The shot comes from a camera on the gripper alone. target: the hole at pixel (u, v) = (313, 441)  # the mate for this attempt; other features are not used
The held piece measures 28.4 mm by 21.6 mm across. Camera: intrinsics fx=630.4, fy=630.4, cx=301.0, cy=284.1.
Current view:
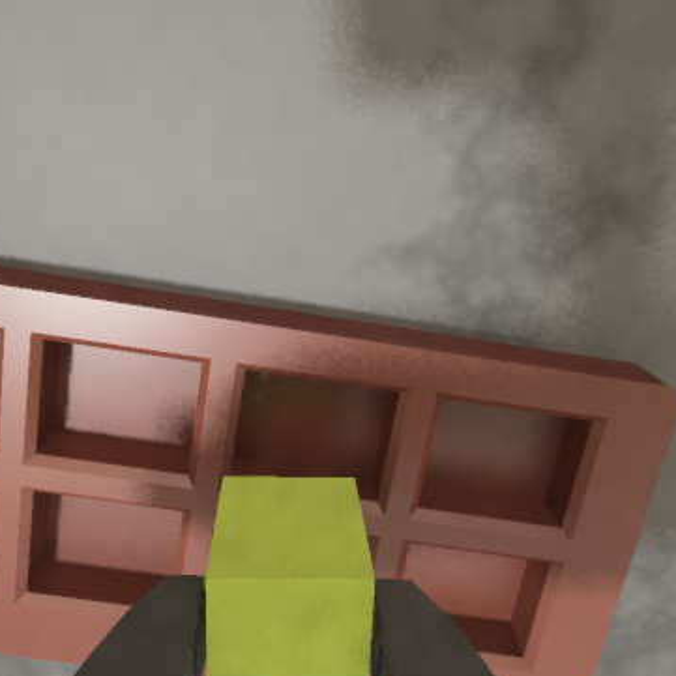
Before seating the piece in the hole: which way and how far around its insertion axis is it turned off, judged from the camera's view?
counterclockwise 7.7°
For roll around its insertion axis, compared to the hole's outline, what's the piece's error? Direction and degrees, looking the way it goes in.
Counterclockwise 7.7°
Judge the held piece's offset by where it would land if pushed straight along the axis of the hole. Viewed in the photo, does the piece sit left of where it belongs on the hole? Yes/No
Yes
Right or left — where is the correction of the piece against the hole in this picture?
Right
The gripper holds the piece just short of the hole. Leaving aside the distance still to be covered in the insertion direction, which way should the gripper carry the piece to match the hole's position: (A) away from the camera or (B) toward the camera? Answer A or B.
B
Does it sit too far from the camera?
Yes.
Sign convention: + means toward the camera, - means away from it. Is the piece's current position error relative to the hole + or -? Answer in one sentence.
The error is -.
